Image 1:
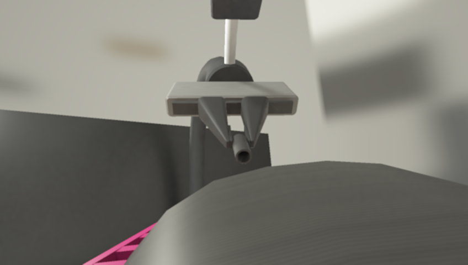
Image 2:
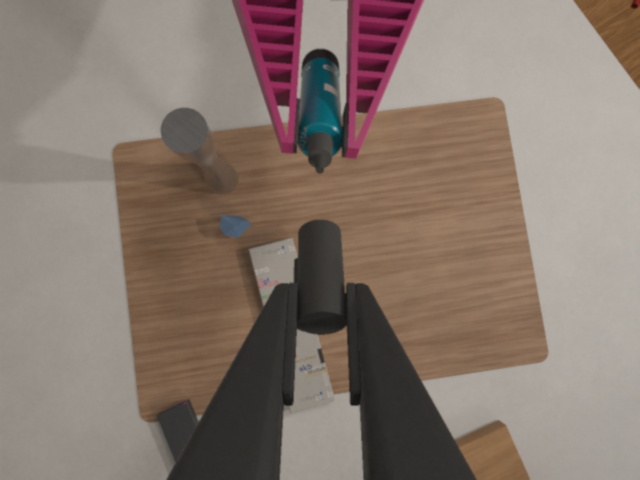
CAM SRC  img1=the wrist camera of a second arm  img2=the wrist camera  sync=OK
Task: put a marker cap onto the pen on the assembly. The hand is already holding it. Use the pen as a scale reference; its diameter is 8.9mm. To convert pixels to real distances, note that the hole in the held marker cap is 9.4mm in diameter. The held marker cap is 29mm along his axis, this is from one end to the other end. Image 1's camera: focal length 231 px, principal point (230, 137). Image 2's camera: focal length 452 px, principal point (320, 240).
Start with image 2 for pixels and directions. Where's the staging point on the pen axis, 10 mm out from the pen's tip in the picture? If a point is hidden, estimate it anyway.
(319, 191)
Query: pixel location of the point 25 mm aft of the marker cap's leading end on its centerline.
(321, 309)
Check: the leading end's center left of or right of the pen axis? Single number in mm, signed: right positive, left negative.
0.0
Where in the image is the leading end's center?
(319, 232)
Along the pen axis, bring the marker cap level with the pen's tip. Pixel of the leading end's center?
(319, 176)
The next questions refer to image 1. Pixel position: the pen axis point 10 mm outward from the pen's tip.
(246, 165)
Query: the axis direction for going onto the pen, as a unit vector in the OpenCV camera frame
[0.06, 0.46, -0.89]
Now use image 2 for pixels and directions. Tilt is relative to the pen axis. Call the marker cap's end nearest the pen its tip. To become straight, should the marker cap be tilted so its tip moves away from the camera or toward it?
It should be tilted so its tip moves away from the camera.
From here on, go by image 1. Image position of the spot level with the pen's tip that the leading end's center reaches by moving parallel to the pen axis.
(248, 177)
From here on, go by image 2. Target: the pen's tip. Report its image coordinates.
(319, 170)
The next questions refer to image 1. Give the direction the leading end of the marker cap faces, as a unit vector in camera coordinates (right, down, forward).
[0.09, 0.39, -0.92]
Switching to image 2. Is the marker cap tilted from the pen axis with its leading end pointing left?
Yes
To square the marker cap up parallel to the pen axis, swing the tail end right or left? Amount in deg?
Left, 2°
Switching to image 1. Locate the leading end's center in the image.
(243, 156)
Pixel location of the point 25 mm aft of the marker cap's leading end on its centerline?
(239, 142)
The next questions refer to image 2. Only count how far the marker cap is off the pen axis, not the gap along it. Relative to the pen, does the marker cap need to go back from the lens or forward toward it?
Forward toward the lens, 2.6 mm.
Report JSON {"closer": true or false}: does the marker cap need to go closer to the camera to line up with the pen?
{"closer": true}
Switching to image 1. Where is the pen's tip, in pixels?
(248, 174)
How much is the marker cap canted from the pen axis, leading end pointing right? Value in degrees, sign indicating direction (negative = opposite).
3
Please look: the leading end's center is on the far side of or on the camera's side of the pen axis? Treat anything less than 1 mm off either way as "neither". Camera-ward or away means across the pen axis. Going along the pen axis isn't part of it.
Far side
